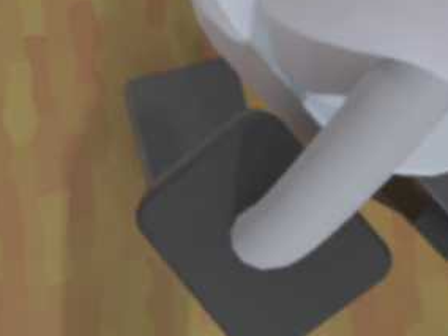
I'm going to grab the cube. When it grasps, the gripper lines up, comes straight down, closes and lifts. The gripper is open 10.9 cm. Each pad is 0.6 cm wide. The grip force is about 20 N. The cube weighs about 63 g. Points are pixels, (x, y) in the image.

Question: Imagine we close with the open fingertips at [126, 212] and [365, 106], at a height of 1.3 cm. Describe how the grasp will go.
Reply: A finger catches its edge, and pushes it aside.
